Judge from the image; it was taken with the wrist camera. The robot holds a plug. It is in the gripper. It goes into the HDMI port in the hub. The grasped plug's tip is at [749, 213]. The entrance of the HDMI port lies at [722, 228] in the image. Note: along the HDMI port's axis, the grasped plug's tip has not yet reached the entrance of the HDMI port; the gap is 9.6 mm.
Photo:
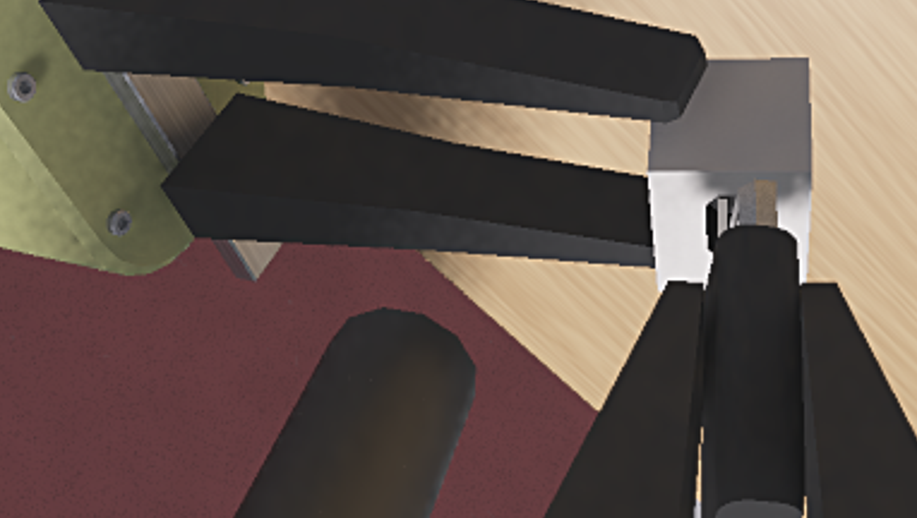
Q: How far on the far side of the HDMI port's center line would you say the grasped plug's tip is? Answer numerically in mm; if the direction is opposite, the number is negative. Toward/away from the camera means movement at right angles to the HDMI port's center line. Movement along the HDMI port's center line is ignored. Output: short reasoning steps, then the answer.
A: Tip at [749, 213], HDMI port at [722, 228]
Gap along the axis ≈ 9.6 mm
Pushed straight in, it lands at [749, 159]
Its miss has a component of 68.4 px nearer to the camera
Scale that way ≈ 4.7 px/mm
Offset = 68.4 / 4.7 = 14.6 mm
So: -14.6
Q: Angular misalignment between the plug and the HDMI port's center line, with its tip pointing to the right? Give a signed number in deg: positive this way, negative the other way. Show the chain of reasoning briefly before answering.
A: Tip at [749, 213]
30 mm back along its center line: [751, 408]
If it were straight, that would be at [748, 408]
The difference has a component of 3.0 px to the right
At about 8.59 px/mm, that's 3.0 / 8.59 = 0.3 mm
Its rear end leans asin(0.3 / 30) = 1° that way, so its tip points to the left
So: -1
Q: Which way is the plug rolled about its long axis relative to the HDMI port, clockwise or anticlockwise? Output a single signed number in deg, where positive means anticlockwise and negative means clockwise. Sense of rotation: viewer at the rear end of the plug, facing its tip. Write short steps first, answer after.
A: Across its tip, its midline runs from [732, 211] to [766, 215]
Matched to the HDMI port, that would run from [732, 213] to [766, 213]
So it's rolled about 10° clockwise
So: -10
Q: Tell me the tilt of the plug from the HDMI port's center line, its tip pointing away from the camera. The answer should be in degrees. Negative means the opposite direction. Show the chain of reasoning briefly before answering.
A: If it were straight, the plug would be seen about 49° from end-on
It's seen about 49° from end-on
Its rear end leans 49 - 49 = 0°
So: 0
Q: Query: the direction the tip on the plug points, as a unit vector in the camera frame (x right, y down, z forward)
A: [0.05, -0.77, 0.63]
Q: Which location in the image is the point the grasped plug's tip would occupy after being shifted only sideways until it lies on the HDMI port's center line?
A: [721, 280]
